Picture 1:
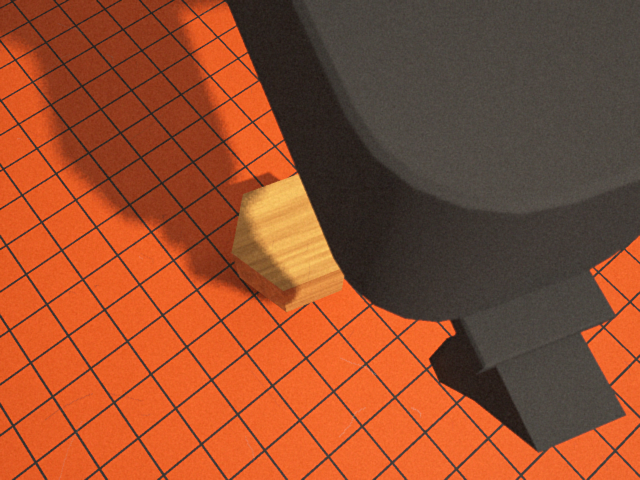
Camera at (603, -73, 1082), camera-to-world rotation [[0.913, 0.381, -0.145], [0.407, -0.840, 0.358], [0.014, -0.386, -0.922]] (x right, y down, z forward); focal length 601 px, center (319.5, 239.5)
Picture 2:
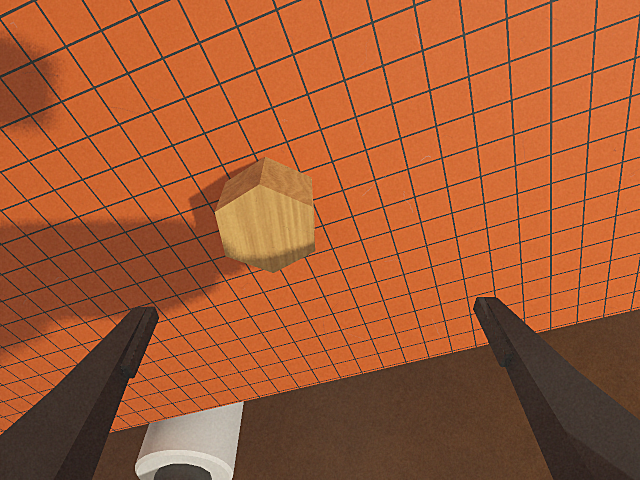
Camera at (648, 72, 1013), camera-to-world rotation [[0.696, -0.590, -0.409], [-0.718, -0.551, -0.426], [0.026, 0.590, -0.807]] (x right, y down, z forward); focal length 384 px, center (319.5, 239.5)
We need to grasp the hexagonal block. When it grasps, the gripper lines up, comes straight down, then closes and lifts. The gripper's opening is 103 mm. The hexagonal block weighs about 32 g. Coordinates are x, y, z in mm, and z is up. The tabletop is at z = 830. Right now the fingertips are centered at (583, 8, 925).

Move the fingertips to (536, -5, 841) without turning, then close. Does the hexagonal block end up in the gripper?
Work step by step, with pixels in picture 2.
Open fingertips: (180, 256) and (362, 251)
Their height above the table: 11 mm
Way in: clear.
The fingers overlap it by 18 mm from their tips.
They only catch its edge, so the first finger pushes it aside.
Answer: No.

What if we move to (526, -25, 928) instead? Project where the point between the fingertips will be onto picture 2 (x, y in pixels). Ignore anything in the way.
(277, 421)

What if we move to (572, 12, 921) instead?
(284, 309)

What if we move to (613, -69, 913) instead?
(505, 338)

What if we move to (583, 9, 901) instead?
(313, 259)
